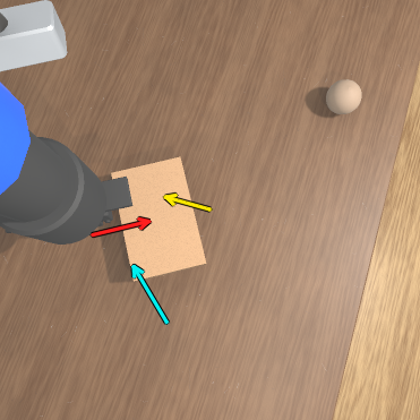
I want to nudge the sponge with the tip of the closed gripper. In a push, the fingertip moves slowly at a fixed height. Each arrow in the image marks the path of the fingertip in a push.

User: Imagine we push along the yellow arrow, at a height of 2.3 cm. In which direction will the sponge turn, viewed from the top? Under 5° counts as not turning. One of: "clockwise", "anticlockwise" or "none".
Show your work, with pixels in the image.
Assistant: The push goes from [209, 209] to [165, 197].
In the image, it goes mostly left.
The center of mass is at [159, 219].
The push's line passes above the center of mass.
Pushing left, above the center of mass, turns it counterclockwise.
Answer: anticlockwise
